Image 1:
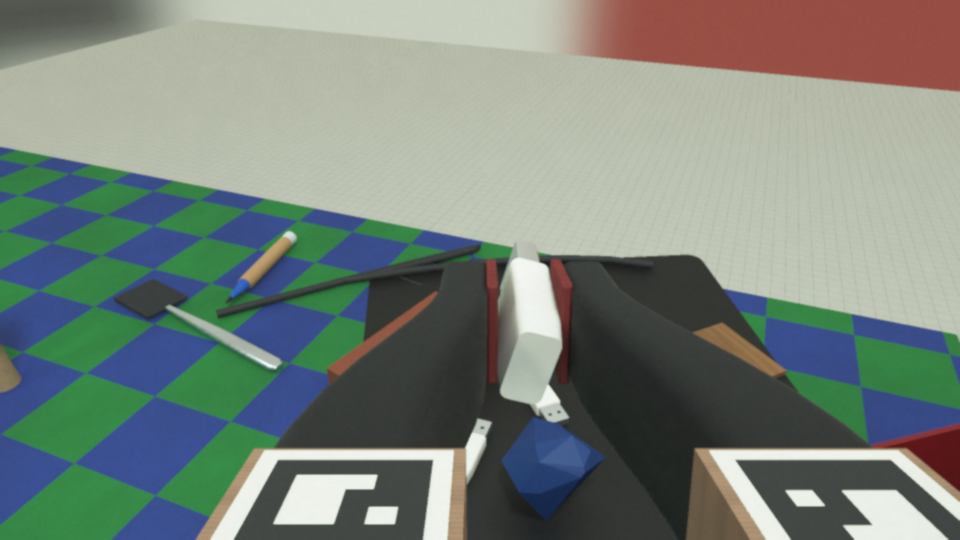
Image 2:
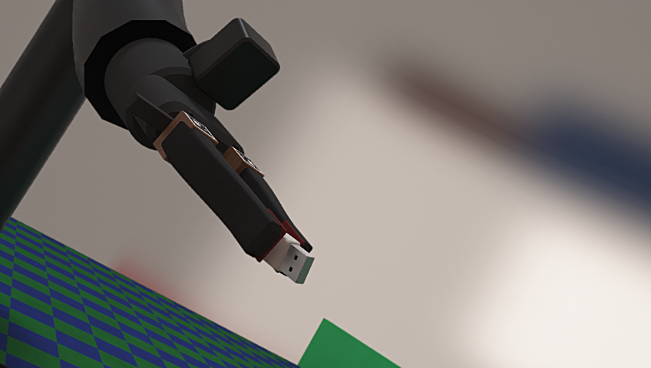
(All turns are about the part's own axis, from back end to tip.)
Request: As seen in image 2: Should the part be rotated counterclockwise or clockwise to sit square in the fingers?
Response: Clockwise
